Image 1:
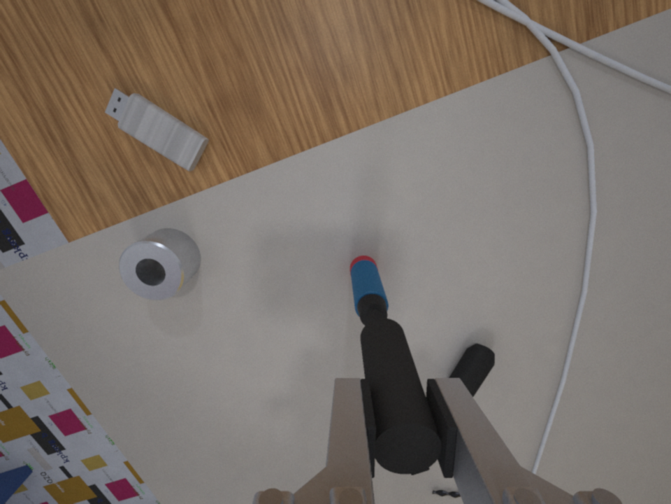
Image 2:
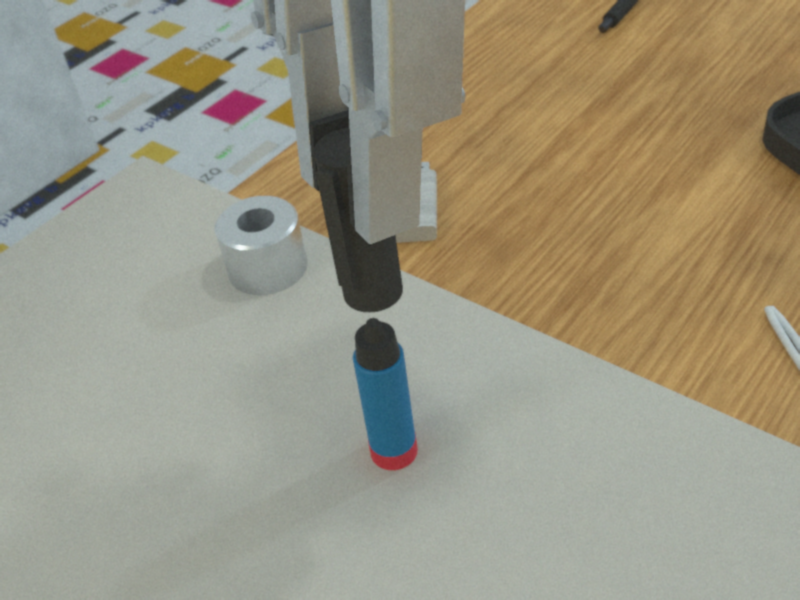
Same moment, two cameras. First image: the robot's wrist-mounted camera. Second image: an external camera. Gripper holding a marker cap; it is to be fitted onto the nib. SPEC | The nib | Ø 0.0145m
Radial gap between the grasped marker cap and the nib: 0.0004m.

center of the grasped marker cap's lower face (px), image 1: [382, 337]
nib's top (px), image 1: [375, 322]
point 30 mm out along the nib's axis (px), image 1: [384, 364]
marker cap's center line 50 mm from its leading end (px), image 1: [405, 438]
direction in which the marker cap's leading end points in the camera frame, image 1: [0.00, -0.34, 0.94]
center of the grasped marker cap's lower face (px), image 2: [373, 292]
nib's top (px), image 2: [372, 322]
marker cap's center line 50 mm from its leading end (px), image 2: [349, 157]
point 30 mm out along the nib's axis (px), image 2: [360, 250]
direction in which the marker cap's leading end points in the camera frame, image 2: [0.11, 0.72, 0.69]
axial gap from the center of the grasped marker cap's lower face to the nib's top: 1.35 cm
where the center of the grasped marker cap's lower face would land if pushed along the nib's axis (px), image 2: [378, 323]
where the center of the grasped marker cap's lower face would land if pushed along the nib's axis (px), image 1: [378, 320]
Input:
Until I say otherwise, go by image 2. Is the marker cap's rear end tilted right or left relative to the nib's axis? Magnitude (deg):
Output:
left, 1°
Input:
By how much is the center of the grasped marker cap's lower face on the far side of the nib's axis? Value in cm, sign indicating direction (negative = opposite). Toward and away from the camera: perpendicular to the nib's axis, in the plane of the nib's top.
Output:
-0.07
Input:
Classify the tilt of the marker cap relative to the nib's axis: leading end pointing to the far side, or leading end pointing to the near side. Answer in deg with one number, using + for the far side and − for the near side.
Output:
0
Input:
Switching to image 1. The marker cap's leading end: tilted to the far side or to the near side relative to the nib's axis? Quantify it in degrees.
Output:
0°
